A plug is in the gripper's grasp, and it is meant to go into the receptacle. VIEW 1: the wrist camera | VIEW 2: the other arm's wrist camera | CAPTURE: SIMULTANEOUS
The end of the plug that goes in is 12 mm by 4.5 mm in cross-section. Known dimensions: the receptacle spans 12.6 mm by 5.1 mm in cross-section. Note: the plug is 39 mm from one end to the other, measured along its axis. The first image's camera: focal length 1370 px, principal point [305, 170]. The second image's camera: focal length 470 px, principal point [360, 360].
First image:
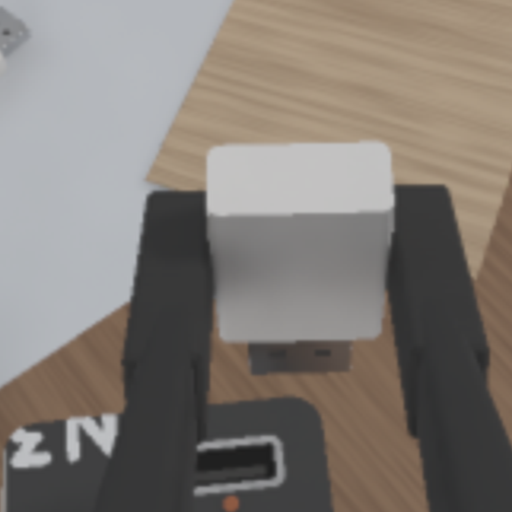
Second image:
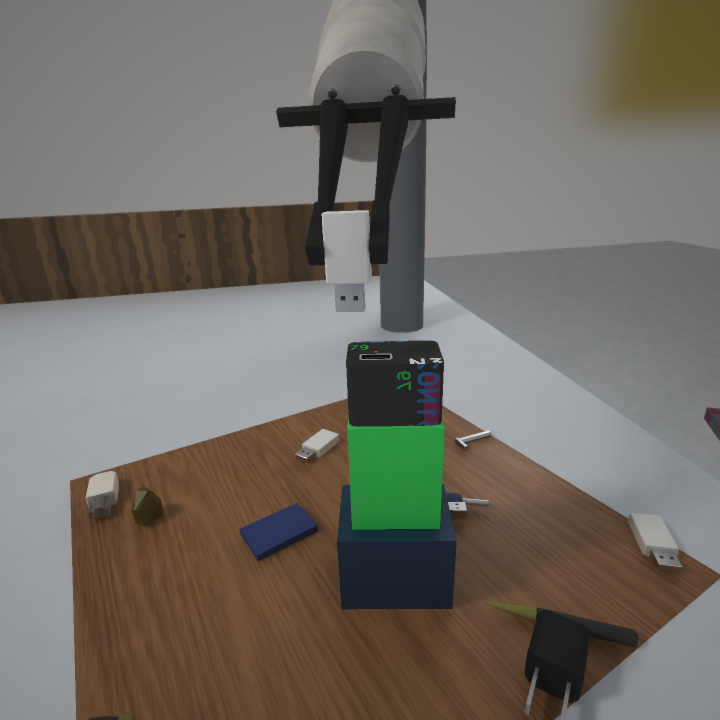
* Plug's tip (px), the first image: [299, 357]
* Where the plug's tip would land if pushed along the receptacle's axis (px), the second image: [352, 360]
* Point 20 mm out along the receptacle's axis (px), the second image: [375, 313]
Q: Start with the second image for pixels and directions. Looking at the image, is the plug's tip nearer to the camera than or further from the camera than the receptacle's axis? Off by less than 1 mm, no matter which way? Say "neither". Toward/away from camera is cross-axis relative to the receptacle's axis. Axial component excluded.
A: Nearer
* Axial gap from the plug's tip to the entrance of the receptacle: 23.0 mm
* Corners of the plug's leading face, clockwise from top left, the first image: [249, 341], [348, 338], [350, 373], [249, 375]
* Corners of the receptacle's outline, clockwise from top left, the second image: [361, 354], [389, 354], [390, 358], [361, 359]
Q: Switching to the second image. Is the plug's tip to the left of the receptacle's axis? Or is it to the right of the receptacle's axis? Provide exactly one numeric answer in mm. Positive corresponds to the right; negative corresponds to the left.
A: -10.2
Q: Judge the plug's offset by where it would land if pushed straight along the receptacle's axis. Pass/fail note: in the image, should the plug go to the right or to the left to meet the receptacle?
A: To the right
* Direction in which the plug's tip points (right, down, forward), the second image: [0.04, 0.92, 0.39]
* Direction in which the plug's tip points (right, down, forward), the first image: [0.00, 0.55, 0.84]
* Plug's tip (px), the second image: [350, 309]
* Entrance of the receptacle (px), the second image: [375, 356]
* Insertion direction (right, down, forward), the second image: [0.03, 0.92, 0.39]
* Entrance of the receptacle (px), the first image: [228, 465]
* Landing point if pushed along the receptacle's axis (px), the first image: [301, 430]
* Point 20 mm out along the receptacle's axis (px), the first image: [219, 405]
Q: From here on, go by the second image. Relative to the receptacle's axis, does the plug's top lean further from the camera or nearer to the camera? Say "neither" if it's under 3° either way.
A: neither
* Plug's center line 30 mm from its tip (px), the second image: [346, 236]
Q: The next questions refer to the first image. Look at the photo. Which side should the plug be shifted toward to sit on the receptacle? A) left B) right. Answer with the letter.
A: A
